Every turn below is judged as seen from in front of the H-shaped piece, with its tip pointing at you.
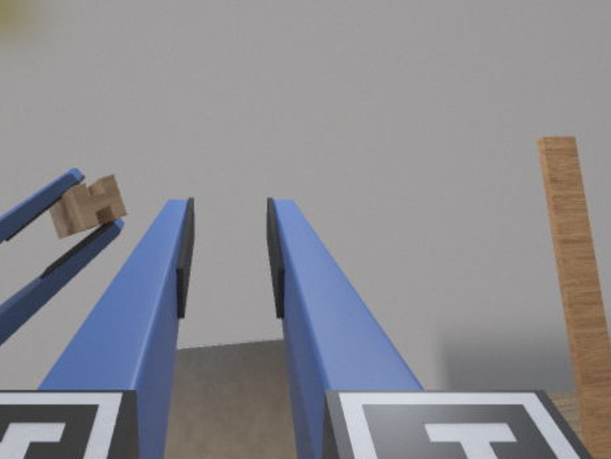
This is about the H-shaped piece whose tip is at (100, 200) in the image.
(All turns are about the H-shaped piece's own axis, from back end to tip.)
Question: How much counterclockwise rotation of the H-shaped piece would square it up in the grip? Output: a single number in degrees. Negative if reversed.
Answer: 23
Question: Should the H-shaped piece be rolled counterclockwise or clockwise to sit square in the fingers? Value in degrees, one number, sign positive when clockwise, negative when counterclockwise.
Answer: -23
